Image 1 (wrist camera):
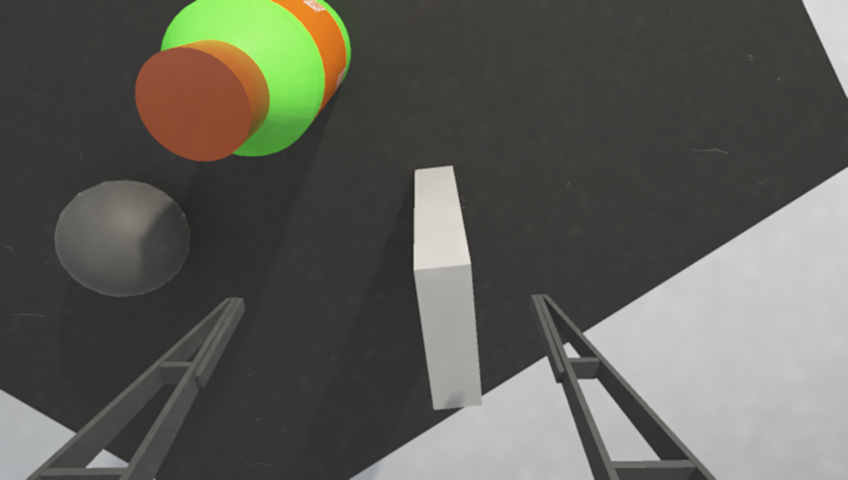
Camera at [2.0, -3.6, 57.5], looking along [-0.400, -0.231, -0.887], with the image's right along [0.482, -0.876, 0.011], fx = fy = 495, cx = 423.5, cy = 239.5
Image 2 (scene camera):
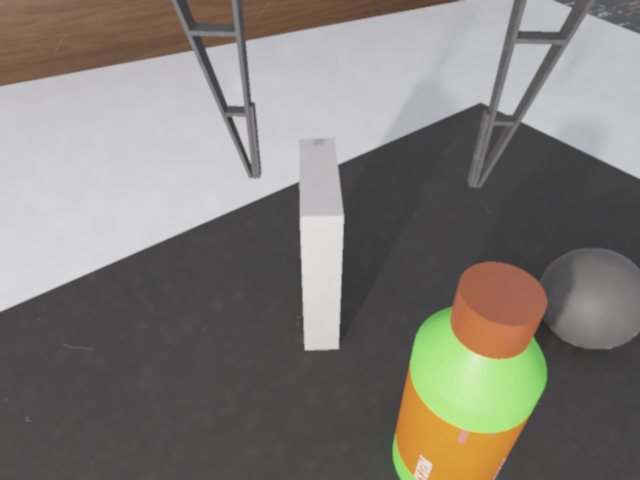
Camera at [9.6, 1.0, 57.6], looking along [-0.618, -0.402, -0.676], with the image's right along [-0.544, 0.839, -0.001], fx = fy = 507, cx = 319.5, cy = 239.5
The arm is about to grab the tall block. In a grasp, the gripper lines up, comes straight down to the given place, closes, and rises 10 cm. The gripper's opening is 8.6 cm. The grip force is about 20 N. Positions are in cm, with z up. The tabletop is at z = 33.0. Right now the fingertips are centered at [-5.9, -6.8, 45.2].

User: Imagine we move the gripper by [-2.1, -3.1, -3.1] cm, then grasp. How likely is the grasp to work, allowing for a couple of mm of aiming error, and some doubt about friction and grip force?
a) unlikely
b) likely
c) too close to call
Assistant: b
